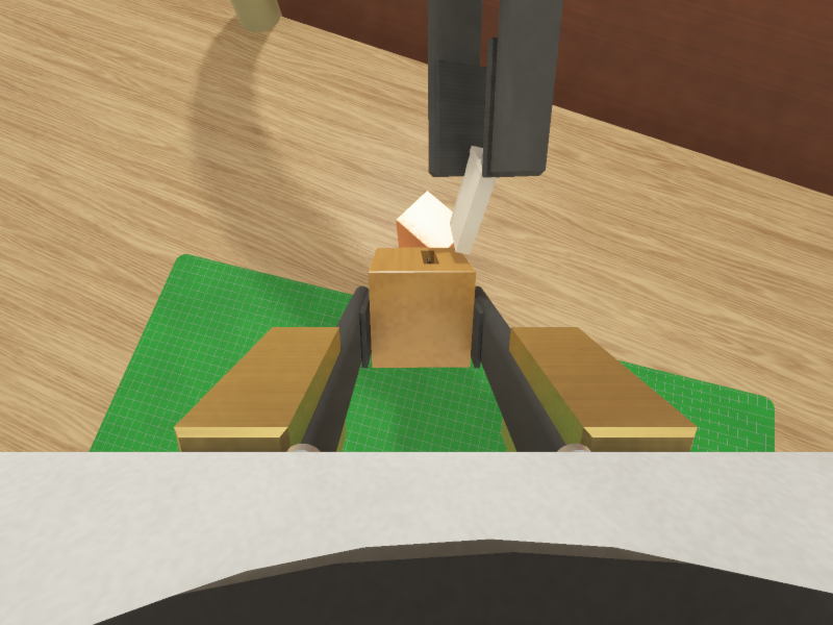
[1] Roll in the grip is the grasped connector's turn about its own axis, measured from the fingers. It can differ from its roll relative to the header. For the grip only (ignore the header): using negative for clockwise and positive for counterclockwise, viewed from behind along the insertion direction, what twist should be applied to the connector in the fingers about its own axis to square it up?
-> 29°

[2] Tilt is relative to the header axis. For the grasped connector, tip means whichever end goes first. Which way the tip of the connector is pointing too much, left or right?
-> It points too much to the left.

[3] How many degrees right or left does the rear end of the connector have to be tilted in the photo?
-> 14° left.

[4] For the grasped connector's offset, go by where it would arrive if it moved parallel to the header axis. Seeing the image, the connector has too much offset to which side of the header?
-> The right

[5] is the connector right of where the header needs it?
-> yes

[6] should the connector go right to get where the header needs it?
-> no

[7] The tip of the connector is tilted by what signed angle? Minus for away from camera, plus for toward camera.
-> -16°
